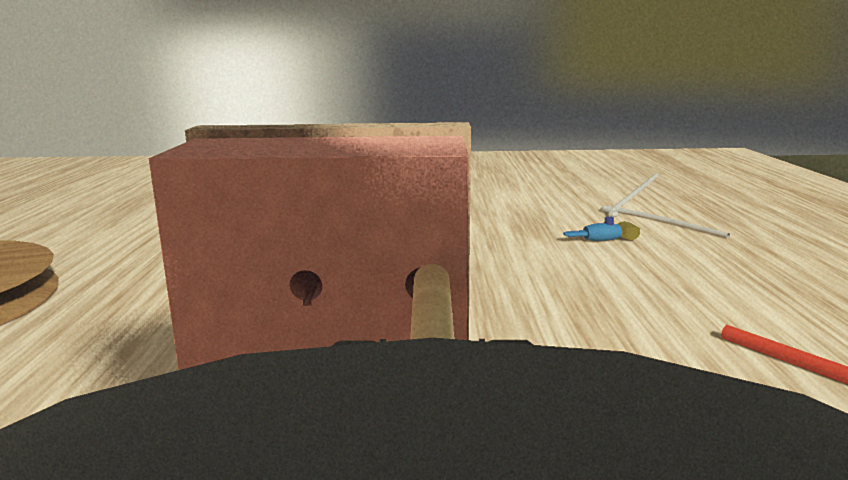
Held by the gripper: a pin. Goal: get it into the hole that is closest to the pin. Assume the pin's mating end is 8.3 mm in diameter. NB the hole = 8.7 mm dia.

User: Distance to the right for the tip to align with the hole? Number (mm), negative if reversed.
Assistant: -1.9
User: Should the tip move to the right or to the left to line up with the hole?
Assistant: left
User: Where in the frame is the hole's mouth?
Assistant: (423, 284)
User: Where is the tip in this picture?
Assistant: (431, 280)
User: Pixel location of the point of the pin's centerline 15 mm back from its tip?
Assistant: (432, 306)
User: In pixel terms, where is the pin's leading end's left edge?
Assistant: (414, 280)
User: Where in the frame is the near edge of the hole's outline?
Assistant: (423, 267)
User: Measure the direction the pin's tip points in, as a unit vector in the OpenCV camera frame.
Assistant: [0.01, -0.29, 0.96]
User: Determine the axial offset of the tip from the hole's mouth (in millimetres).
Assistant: 0.2
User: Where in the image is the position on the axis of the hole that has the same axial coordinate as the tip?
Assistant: (423, 284)
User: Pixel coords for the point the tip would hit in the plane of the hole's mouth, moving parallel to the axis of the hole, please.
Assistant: (431, 280)
